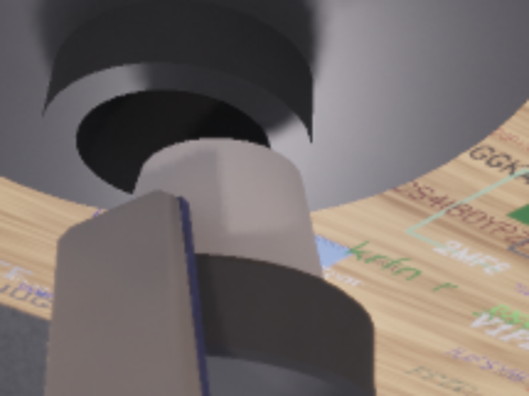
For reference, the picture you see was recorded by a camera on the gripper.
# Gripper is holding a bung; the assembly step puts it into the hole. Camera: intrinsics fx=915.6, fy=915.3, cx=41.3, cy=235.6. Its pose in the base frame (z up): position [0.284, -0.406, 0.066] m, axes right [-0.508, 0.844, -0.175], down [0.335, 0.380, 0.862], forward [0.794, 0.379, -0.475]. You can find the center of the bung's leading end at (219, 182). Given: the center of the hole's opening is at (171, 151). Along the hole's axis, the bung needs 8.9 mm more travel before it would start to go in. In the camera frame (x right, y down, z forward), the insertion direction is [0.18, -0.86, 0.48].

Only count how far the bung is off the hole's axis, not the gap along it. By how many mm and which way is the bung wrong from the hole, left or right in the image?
8.1 mm right
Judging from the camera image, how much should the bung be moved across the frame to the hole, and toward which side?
8.1 mm toward the left
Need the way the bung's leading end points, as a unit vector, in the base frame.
[-0.02, -0.05, -1.00]
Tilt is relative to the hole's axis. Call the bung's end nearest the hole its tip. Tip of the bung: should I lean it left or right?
Right.
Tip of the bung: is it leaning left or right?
Left.
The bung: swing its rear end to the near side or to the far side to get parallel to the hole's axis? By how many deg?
near side, 2°
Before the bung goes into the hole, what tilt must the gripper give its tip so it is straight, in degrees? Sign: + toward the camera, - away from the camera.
-2°
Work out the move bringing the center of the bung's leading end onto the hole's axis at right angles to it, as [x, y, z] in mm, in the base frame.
[9.4, -3.2, 0.0]
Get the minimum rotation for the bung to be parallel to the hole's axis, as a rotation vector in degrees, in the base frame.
[3, -1, 0]
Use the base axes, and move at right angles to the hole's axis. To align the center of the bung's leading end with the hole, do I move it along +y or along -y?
-y
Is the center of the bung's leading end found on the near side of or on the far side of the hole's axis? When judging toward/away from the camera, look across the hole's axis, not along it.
near side
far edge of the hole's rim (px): (167, 202)
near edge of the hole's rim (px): (176, 90)
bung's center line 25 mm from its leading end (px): (209, 334)
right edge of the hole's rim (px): (270, 161)
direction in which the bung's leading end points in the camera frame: [0.14, -0.89, 0.44]
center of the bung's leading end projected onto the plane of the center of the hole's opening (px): (224, 135)
